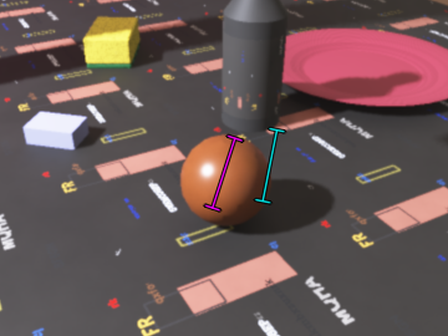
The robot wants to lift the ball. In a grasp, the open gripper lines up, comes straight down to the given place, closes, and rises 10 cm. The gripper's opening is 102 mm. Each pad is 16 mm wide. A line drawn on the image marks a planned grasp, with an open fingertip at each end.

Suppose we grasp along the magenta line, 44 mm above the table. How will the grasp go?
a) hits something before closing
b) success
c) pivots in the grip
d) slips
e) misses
b
